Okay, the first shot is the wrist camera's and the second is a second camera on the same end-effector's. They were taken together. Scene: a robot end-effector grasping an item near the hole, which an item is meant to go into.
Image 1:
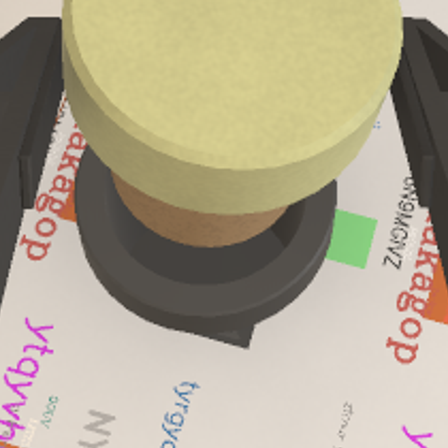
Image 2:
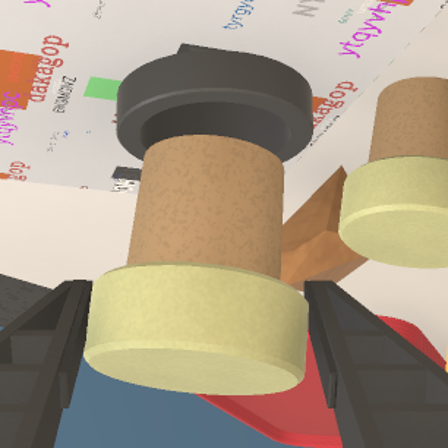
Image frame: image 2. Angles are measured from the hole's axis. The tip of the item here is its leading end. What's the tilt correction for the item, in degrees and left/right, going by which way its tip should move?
5° left
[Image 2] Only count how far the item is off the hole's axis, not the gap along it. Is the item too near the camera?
No
